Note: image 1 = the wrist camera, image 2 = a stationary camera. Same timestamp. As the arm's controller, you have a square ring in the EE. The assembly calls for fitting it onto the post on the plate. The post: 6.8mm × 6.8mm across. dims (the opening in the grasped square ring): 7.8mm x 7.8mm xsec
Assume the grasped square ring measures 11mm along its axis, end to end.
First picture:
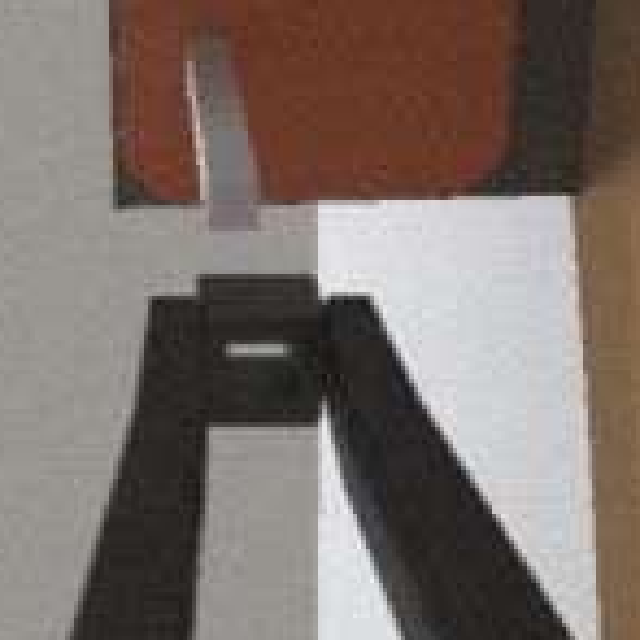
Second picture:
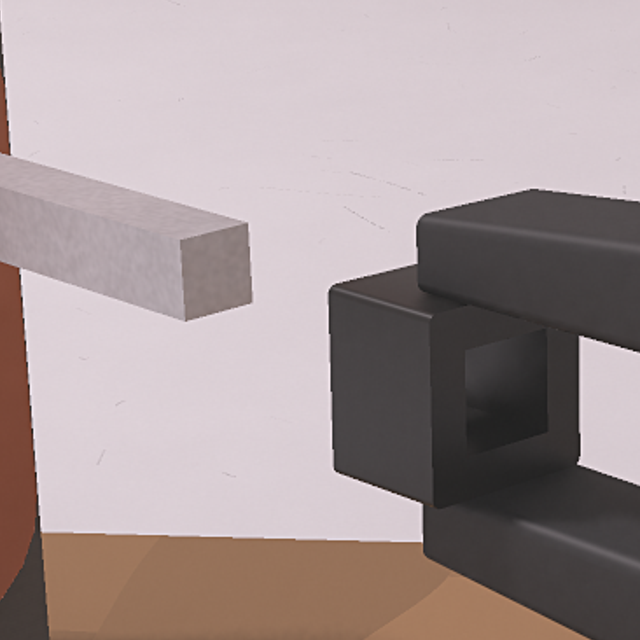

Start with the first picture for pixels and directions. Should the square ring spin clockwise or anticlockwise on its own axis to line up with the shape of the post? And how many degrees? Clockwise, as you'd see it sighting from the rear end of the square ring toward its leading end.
Anticlockwise, 1.5°
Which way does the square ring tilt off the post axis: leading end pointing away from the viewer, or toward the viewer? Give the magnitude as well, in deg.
0.0°
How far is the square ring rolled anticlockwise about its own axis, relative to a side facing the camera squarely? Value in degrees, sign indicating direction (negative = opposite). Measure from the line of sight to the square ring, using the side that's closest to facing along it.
-10.4
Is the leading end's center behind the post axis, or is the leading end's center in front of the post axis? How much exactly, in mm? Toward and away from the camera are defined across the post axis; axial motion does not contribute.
Behind, 3.5 mm
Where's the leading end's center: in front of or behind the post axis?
Behind
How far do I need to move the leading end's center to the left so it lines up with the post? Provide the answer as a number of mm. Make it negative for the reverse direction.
0.2
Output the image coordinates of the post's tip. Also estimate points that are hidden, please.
[233, 207]
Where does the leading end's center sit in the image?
[254, 326]
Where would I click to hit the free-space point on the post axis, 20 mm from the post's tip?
[244, 275]
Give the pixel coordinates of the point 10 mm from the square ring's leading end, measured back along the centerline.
[261, 368]
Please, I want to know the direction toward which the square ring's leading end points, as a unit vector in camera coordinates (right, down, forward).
[0.00, -0.37, 0.93]
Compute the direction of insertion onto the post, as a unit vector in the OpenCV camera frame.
[0.00, -0.37, 0.93]
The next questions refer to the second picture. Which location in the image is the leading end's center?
[403, 359]
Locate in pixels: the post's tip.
[216, 271]
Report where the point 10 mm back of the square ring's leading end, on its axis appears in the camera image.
[495, 388]
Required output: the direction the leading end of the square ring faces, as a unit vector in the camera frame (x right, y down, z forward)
[-0.71, -0.17, 0.68]
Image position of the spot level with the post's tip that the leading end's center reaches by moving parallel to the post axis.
[182, 290]
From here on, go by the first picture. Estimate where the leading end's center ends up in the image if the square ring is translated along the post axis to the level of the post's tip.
[238, 231]
